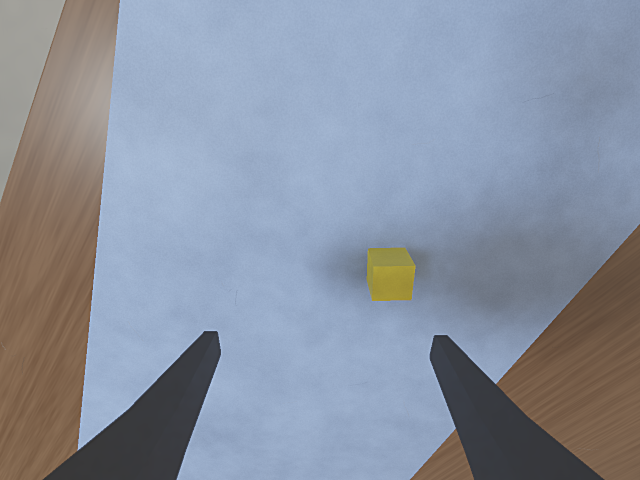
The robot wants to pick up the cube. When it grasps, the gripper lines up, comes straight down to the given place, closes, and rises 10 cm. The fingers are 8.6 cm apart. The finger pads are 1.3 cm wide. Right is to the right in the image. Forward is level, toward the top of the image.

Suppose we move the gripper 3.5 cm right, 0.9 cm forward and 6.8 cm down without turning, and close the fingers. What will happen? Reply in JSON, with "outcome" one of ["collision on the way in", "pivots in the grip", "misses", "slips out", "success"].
{"outcome": "success"}

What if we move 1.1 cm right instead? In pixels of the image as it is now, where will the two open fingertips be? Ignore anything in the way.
(245, 342) and (458, 346)

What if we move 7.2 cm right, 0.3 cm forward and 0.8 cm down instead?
(392, 323) and (594, 327)

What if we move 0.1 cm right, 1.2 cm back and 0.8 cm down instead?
(231, 350) and (424, 353)

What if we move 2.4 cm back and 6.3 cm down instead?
(255, 299) and (392, 302)

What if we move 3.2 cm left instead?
(140, 341) and (351, 345)

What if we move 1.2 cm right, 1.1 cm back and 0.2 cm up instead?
(250, 366) and (458, 369)

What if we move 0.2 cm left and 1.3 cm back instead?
(218, 365) and (421, 368)

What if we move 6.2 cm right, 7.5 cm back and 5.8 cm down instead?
(351, 365) and (477, 367)
